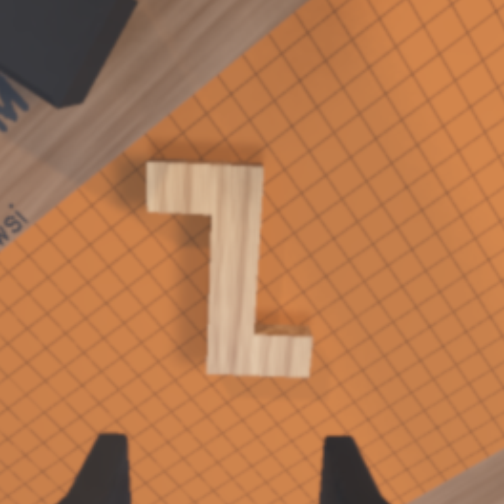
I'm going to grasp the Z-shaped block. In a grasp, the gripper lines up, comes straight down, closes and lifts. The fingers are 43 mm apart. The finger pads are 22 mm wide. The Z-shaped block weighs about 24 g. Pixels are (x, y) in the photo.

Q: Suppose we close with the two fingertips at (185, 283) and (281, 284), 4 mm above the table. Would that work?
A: Yes
